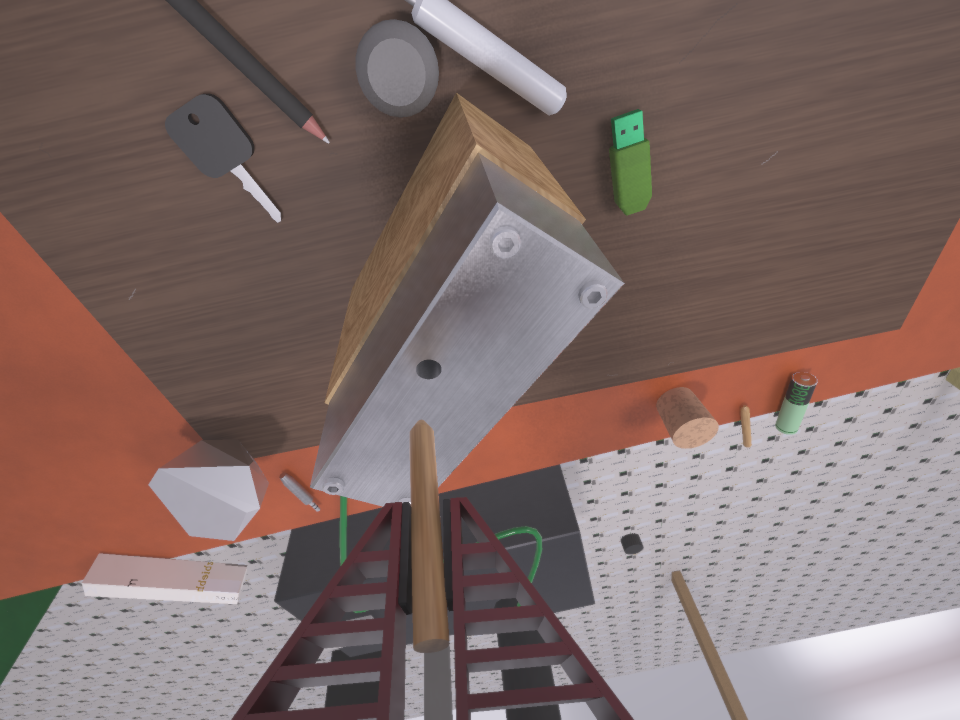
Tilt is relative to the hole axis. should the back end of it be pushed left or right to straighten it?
left
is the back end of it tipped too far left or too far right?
right
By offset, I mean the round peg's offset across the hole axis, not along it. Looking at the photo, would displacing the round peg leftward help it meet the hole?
No
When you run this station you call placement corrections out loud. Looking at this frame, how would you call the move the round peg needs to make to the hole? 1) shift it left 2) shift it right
2
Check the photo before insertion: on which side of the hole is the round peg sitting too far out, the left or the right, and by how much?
The left, 2 mm
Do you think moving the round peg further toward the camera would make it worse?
No
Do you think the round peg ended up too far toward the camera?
No
